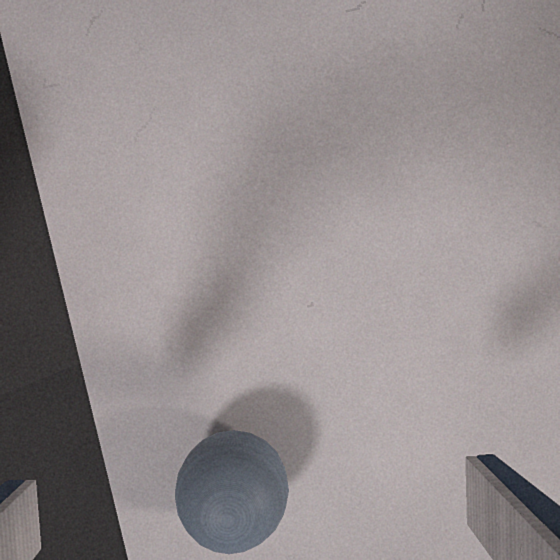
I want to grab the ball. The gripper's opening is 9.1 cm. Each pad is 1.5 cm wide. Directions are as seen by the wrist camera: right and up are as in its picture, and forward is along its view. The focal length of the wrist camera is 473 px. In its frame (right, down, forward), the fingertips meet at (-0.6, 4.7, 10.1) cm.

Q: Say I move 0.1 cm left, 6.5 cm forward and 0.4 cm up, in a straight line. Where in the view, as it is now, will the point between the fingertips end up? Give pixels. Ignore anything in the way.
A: (260, 404)

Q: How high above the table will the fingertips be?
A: -1.2 cm

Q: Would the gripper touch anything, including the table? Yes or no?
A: Yes

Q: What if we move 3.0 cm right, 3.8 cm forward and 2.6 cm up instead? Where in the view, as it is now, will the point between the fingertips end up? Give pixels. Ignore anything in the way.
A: (363, 353)

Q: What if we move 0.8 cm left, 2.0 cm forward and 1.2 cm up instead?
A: (228, 417)

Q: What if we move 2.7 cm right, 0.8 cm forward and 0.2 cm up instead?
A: (372, 475)

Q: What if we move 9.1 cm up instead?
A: (254, 75)

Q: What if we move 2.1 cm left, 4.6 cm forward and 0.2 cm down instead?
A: (194, 440)

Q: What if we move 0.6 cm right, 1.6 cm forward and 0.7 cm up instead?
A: (281, 444)
